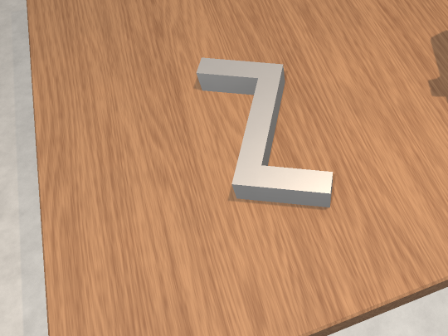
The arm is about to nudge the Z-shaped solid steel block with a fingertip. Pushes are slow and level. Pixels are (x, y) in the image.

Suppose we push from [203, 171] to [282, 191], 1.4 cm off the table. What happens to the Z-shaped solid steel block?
It slides, and turns counterclockwise by about 30° (seen from above).
